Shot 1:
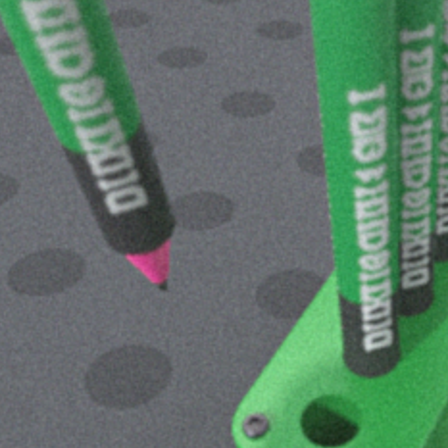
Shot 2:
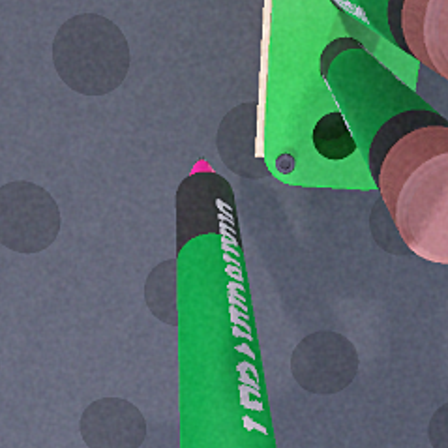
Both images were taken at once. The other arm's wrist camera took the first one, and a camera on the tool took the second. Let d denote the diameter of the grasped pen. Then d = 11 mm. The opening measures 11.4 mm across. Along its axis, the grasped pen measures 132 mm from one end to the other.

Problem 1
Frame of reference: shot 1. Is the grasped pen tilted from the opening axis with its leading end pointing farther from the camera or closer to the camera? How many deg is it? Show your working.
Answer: If it were straight, the grasped pen would be seen about 43° from end-on
It's seen about 33° from end-on
Its back end leans 43 - 33 = 10° closer to the camera, so its leading end points farther from the camera
Answer: Farther, 10 degrees

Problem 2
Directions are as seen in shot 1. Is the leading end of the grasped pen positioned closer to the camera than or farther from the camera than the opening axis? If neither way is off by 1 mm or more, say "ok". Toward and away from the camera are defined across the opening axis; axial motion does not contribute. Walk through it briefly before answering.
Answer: Shot 1: leading end at (164, 288), opening at (331, 420)
Shot 2: leading end at (201, 158), opening at (336, 136)
Let g be the gap along the axis, d the offset away from shot 1's camera, and s the offset to the right in shot 1
s ≈ -23.3 mm
In shot 1 it looks 25.9 mm out along the axis: 0.53 g + 0.84 d + 0.12 s = 25.9
In shot 2 it looks -7.0 mm out along the axis: 0.23 g - 0.94 d - 0.25 s = -7.0
Solving: g = 23.4 mm, d = 19.4 mm
Answer: Farther

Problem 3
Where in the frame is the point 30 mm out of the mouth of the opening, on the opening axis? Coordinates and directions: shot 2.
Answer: (349, 167)

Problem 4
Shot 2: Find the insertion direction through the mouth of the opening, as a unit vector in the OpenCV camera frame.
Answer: [0.00, -0.45, 0.89]

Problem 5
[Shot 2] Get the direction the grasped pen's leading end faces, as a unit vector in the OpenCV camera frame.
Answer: [-0.11, -0.58, 0.81]

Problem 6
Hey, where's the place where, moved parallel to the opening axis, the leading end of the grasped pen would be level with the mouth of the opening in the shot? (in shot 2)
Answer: (209, 135)

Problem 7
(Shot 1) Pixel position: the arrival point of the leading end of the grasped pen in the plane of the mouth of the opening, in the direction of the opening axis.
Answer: (189, 368)

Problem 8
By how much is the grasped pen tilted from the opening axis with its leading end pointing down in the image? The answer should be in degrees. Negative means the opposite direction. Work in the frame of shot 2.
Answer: -9

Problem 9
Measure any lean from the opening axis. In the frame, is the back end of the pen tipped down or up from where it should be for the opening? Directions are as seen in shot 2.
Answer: down
